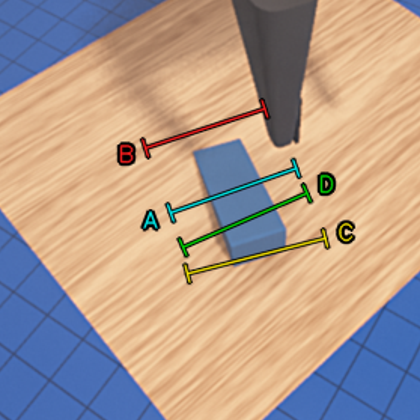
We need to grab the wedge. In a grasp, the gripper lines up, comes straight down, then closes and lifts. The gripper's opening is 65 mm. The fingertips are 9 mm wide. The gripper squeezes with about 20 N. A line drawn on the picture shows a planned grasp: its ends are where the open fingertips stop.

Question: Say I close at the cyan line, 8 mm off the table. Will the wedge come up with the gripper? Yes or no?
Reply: Yes
